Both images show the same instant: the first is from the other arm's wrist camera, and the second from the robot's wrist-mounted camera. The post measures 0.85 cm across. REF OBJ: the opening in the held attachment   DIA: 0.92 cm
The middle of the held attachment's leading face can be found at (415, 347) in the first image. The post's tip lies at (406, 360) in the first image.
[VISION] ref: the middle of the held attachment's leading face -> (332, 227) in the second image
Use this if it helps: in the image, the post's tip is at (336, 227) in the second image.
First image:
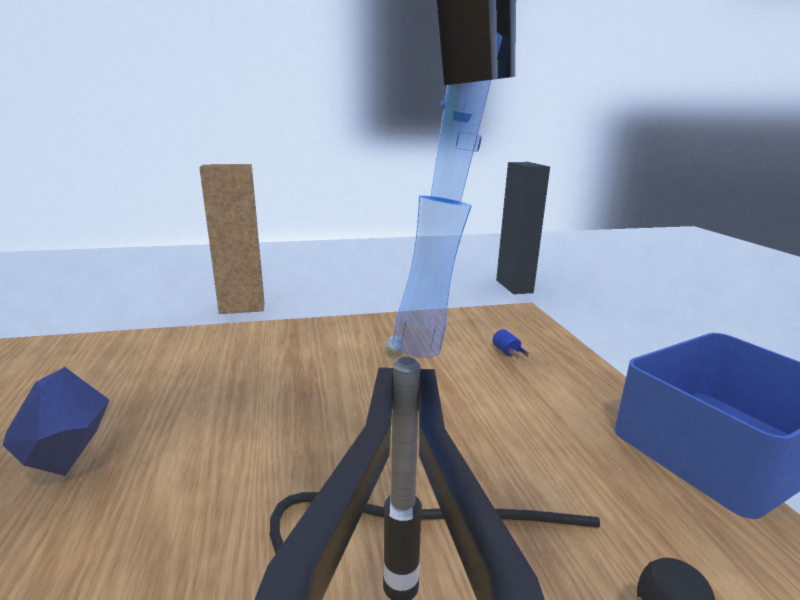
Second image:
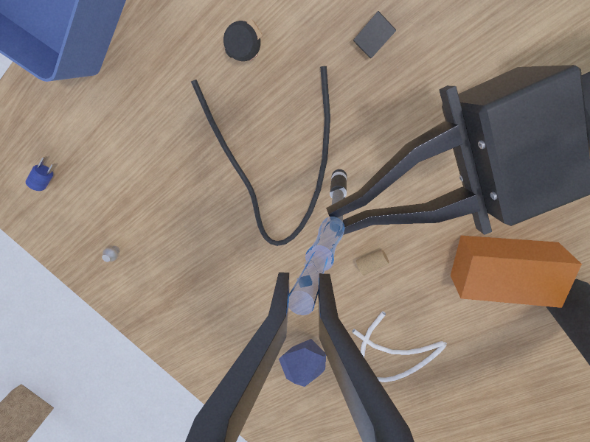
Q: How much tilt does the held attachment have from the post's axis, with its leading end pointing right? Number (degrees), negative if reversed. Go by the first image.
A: -9

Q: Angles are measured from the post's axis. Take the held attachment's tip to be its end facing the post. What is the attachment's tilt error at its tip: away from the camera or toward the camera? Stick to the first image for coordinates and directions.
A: The tip is off by 4° toward the camera.

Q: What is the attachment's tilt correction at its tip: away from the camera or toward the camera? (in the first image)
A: The tip needs 4° away from the camera.

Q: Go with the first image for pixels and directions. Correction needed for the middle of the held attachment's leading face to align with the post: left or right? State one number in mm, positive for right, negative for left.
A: -2.7

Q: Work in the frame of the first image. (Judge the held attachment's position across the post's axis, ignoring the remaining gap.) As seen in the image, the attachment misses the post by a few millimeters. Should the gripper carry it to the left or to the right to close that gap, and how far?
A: To the left, 2.7 mm

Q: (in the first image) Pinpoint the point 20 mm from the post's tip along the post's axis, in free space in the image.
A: (408, 300)

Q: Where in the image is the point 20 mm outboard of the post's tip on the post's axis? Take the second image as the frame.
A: (335, 243)

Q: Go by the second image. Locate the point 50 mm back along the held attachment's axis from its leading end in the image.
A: (317, 262)

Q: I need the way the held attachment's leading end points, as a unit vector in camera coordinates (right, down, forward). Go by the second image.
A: [0.26, -0.34, 0.90]

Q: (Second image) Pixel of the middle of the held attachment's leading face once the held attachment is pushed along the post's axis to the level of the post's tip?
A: (333, 224)

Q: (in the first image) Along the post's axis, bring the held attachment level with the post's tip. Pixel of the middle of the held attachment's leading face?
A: (415, 359)
